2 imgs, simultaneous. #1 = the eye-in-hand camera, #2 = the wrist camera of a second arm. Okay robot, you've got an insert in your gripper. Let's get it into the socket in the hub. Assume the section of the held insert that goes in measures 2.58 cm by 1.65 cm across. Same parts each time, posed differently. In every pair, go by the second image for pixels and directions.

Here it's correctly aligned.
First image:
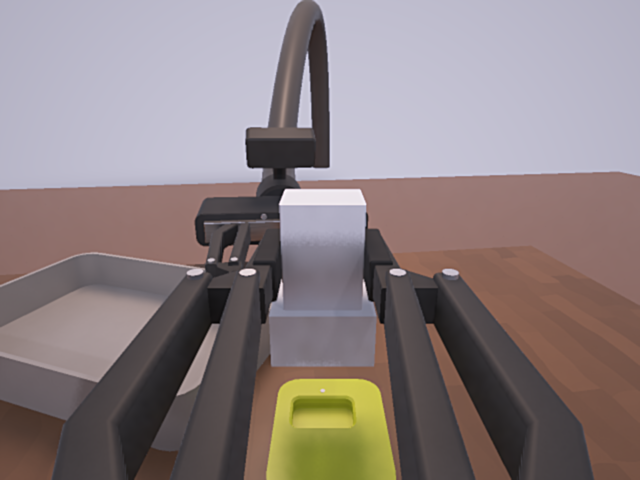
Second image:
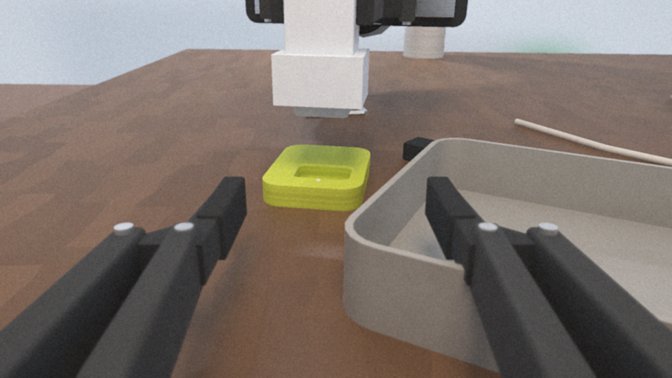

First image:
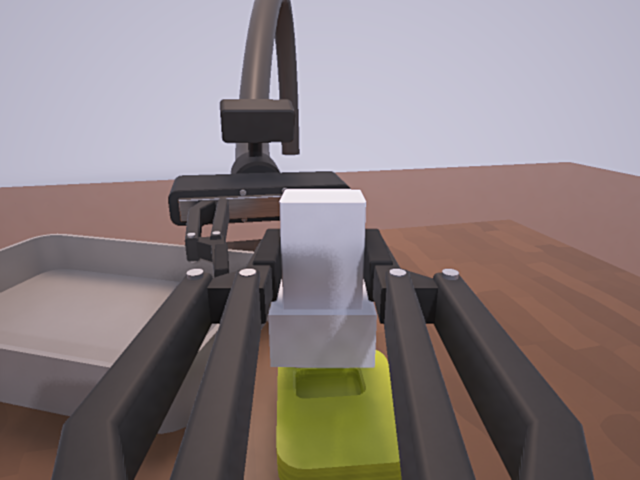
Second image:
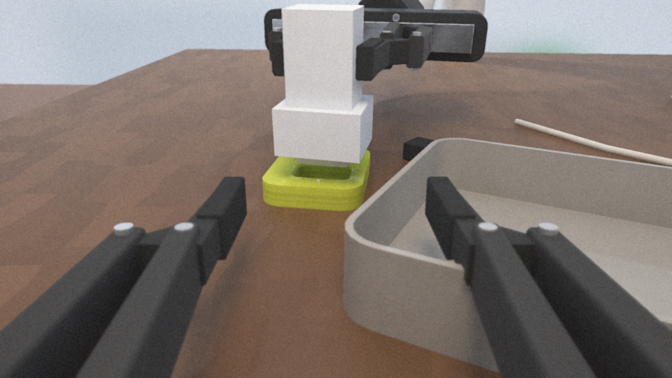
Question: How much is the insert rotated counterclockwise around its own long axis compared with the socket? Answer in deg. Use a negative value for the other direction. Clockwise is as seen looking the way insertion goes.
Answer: -5

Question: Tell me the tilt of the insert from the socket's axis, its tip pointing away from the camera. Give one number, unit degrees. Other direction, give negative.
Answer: +3
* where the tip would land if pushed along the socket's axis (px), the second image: (325, 174)
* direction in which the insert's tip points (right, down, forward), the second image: [0.00, 0.90, 0.43]

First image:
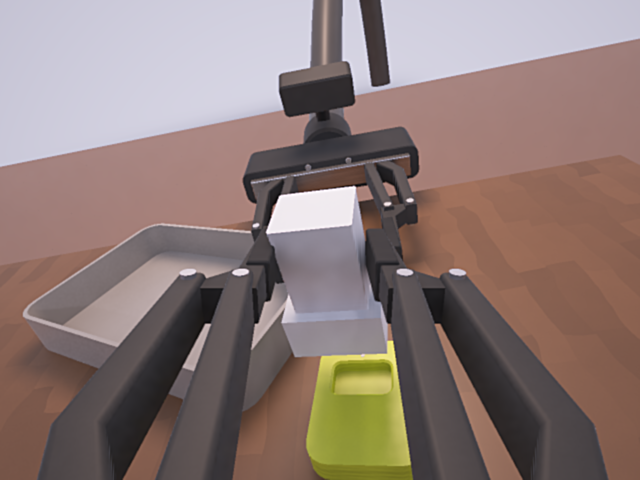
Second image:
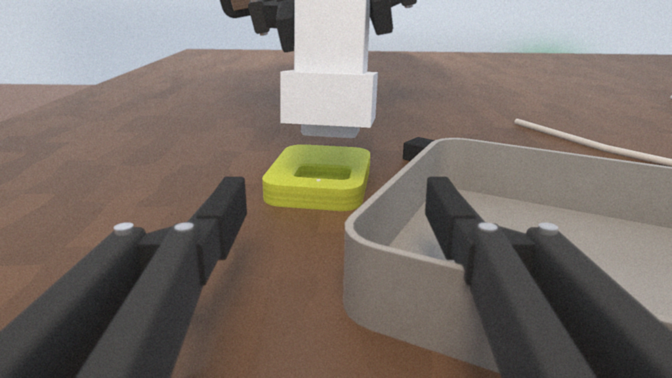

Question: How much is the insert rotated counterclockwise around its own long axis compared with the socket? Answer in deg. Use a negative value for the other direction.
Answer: 0

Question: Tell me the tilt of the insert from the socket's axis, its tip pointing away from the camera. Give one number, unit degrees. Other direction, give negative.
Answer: -7
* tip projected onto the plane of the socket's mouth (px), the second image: (330, 176)
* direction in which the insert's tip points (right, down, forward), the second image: [-0.03, 0.96, 0.28]
